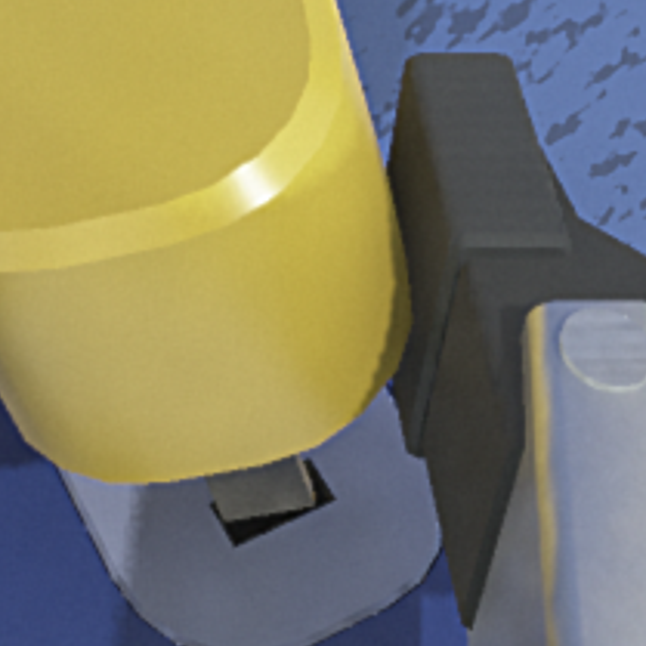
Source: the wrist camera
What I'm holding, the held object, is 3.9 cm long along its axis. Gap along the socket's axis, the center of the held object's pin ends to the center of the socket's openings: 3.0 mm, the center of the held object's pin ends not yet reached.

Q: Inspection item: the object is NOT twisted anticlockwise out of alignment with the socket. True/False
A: True
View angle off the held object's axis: 35.2 degrees
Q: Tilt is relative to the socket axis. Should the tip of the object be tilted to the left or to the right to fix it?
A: The tip should be tilted to the left.
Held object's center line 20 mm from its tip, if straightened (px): (282, 241)
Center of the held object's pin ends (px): (259, 423)
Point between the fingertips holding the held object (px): (148, 164)
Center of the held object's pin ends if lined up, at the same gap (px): (230, 402)
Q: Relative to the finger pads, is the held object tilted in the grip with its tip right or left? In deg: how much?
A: 17.9 degrees right
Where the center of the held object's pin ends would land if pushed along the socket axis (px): (256, 447)
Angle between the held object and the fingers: 91.4 degrees
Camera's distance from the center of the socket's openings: 12.9 cm
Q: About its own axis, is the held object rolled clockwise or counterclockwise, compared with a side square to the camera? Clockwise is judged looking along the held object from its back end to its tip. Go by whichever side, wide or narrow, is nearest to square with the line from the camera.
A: Clockwise
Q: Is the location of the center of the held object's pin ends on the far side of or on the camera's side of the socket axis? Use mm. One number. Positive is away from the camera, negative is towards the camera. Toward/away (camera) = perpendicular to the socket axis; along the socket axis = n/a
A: -1.2
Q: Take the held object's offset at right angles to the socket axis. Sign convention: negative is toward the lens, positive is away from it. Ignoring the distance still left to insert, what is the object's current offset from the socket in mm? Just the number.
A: -1.2
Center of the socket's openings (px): (227, 427)
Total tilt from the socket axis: 18.0 degrees
